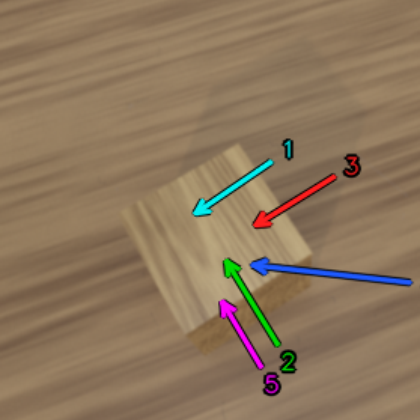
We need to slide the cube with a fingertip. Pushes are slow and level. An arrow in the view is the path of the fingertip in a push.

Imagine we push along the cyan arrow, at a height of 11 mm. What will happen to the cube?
It slides, and turns counterclockwise by about 40° (seen from above).
